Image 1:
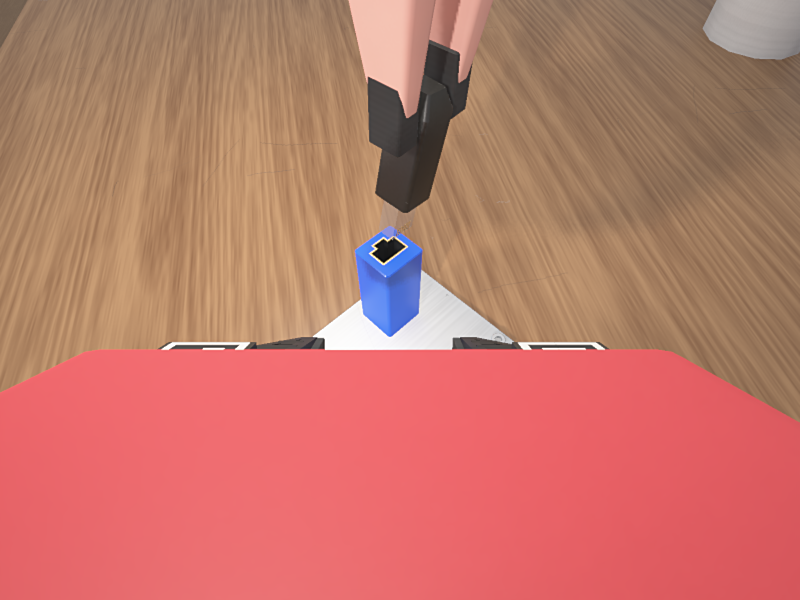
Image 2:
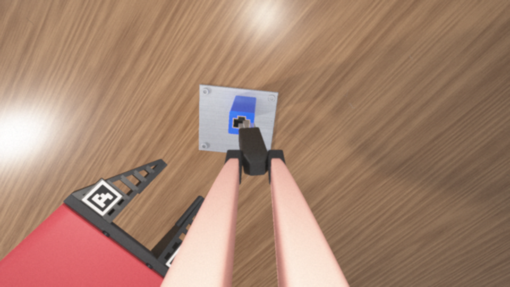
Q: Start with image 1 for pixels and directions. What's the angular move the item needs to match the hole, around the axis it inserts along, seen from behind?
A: 5 degrees clockwise
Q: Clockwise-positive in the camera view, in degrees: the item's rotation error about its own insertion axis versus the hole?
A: -5°
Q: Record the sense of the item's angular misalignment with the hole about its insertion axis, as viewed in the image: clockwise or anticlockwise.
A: anticlockwise
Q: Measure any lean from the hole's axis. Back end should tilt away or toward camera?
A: toward
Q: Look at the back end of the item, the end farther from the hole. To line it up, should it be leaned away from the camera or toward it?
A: Toward it
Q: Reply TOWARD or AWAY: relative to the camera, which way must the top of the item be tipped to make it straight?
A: TOWARD
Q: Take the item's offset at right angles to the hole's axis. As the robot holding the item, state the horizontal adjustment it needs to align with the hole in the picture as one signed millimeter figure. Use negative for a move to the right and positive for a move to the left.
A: +2.7 mm
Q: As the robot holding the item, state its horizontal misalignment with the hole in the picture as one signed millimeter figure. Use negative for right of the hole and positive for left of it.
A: -2.7 mm
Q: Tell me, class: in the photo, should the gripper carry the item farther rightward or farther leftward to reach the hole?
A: It should carry it farther leftward.
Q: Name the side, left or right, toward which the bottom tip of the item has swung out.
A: left
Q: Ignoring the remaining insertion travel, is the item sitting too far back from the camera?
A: Yes.
